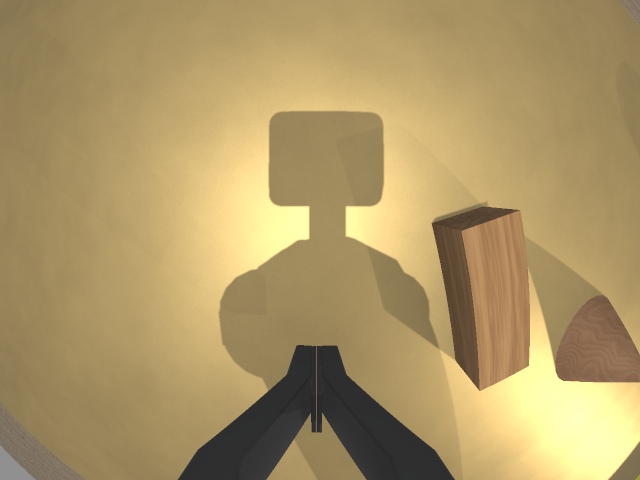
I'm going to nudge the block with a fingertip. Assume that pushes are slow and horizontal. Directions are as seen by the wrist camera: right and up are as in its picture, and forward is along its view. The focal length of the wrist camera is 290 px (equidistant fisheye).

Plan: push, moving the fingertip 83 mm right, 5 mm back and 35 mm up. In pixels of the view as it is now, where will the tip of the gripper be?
(508, 276)

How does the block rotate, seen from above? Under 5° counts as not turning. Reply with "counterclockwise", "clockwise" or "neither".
clockwise

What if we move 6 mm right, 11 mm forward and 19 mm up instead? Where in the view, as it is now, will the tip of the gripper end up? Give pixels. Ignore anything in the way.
(330, 314)

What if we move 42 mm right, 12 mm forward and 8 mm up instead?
(409, 333)
